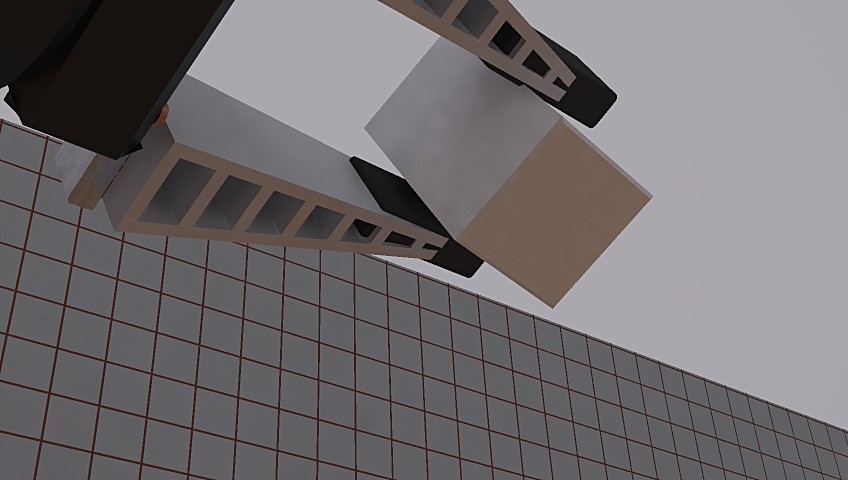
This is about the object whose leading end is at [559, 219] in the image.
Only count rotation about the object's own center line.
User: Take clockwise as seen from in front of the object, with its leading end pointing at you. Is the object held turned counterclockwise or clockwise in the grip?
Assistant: clockwise
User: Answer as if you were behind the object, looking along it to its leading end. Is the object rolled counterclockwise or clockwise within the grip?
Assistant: counterclockwise
